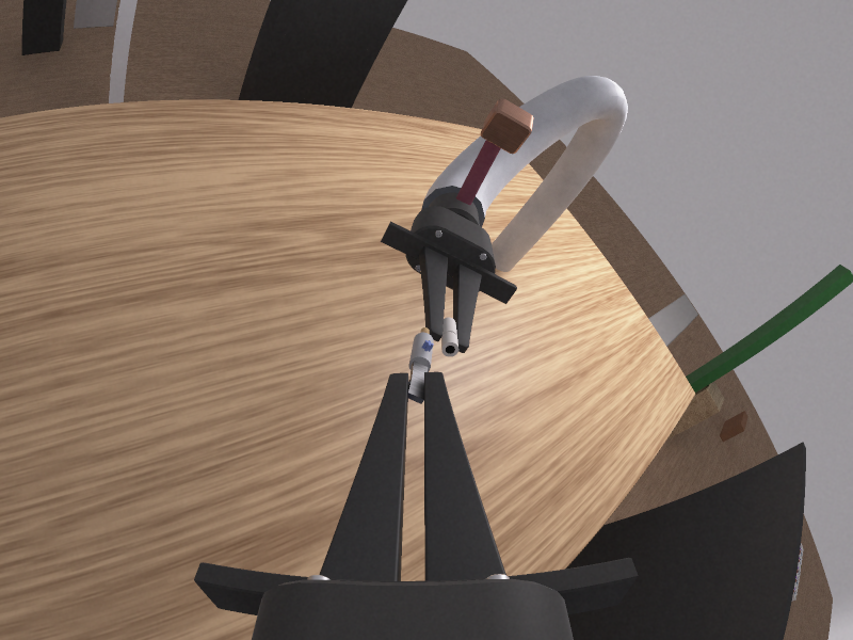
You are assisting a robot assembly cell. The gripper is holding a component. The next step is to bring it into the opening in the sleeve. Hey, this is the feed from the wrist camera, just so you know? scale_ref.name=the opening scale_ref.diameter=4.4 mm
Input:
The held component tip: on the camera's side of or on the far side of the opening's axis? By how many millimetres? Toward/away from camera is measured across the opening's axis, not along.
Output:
camera's side, 10.4 mm
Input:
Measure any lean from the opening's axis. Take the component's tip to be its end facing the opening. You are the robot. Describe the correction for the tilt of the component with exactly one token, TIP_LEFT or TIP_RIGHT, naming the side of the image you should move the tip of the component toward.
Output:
TIP_LEFT
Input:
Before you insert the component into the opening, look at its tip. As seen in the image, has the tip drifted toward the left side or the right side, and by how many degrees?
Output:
The right side, 3.3 degrees
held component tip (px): (425, 331)
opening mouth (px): (450, 349)
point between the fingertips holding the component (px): (416, 377)
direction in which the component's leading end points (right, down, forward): [0.07, -0.45, 0.89]
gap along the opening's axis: 0.3 mm
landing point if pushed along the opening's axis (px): (425, 330)
